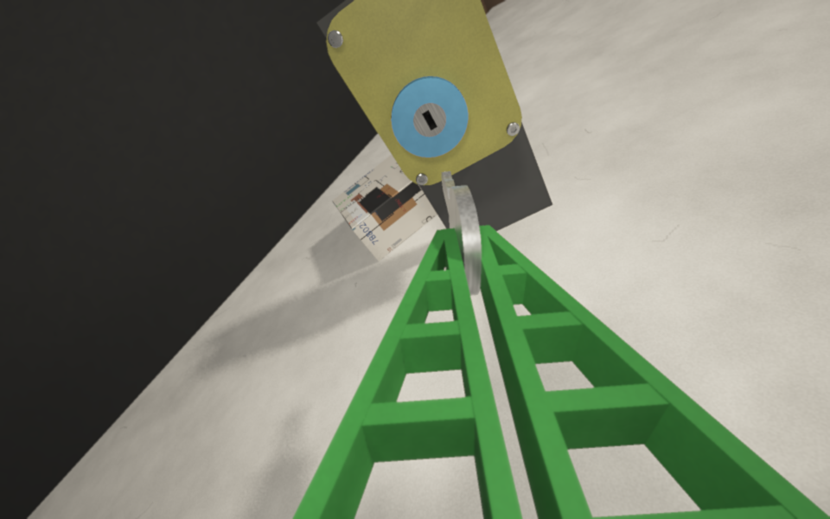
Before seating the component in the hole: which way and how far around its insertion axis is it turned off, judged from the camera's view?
clockwise 25.1°

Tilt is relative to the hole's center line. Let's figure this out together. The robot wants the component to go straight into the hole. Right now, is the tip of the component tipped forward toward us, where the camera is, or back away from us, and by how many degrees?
Forward toward us, 2.5 degrees.

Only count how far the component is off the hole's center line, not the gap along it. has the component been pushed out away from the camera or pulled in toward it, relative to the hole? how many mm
pushed out away from the camera, 3 mm

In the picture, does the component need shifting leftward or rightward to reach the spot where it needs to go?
It needs shifting leftward.

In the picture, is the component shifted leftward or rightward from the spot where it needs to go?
It's shifted rightward.

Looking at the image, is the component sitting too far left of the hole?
No
